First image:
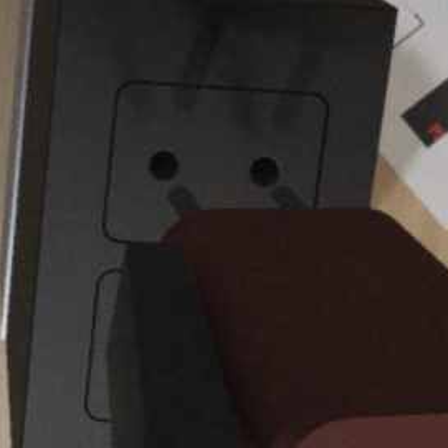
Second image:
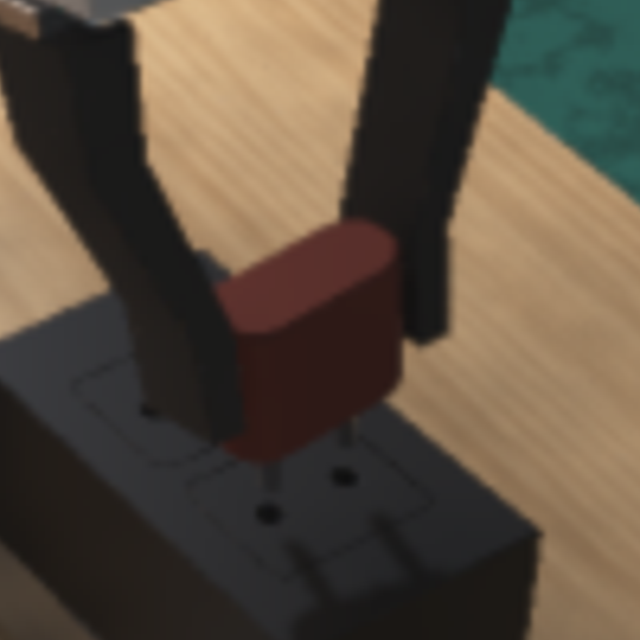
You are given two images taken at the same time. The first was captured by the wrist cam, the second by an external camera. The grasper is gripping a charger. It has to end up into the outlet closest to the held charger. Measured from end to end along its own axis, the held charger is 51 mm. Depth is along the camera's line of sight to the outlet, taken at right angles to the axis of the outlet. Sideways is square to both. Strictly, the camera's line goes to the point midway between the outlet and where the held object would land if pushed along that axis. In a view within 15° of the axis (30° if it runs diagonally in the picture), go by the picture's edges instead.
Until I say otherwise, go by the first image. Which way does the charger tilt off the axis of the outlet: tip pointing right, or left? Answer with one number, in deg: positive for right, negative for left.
-5
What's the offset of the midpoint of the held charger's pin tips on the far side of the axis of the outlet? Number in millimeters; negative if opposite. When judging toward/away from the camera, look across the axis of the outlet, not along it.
0.3
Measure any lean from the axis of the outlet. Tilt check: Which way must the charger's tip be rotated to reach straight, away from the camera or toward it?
The tip must be rotated 4° away from the camera.
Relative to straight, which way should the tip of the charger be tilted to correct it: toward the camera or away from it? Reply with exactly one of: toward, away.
away
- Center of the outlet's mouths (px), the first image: (214, 168)
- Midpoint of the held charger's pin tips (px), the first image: (229, 195)
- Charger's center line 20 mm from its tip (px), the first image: (291, 276)
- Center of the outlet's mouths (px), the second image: (307, 495)
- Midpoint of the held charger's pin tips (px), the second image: (309, 464)
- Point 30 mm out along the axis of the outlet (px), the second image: (317, 380)
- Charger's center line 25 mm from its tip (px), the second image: (306, 373)
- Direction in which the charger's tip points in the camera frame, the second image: [0.13, 0.78, 0.61]
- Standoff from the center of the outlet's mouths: 7.9 mm
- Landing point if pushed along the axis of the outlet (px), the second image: (306, 494)
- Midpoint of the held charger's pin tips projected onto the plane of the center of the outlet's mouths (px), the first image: (214, 170)
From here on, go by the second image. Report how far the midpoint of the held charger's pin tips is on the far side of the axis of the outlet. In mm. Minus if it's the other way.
0.3
